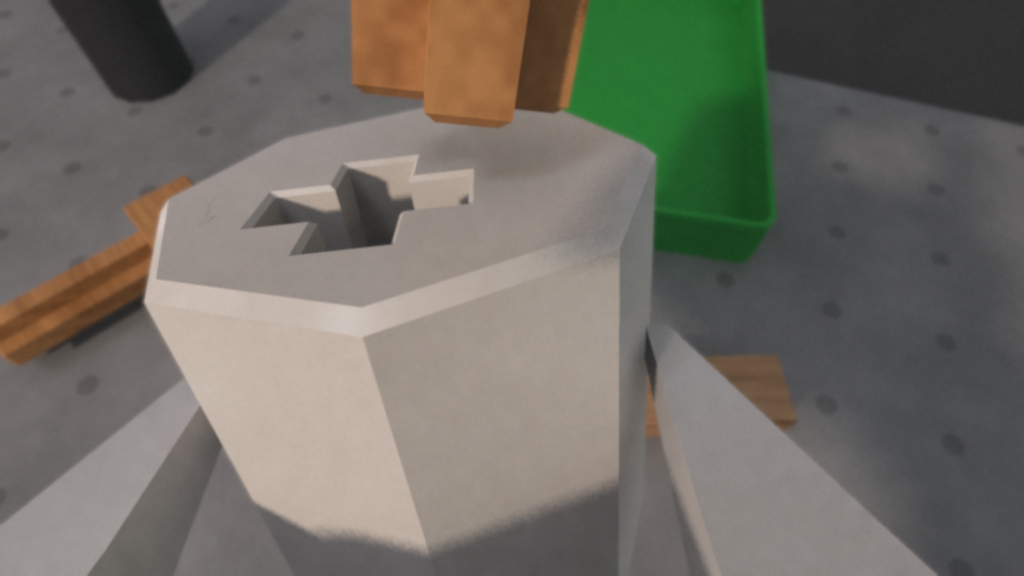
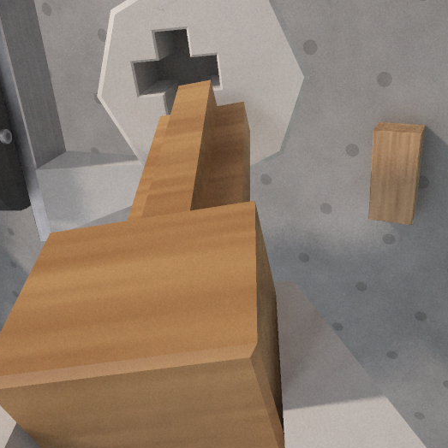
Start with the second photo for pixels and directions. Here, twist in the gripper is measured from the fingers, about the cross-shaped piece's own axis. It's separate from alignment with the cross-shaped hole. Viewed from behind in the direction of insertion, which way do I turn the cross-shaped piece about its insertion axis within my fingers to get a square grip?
Clockwise
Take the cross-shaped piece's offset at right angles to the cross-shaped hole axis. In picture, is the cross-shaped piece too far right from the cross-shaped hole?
Yes
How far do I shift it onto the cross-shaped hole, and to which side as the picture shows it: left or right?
8.2 mm to the left
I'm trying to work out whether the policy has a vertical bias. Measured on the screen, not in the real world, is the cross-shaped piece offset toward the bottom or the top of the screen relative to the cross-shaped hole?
Bottom
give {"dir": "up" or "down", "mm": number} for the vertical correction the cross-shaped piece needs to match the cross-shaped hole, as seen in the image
{"dir": "up", "mm": 11.1}
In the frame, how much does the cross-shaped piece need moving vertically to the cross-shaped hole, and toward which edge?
11.1 mm, toward the top edge
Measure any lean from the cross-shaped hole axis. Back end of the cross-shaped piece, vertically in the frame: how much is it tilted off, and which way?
14°, down
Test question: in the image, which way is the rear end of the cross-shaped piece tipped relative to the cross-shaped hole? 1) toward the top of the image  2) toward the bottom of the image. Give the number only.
2
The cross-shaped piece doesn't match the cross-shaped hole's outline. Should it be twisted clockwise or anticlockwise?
clockwise
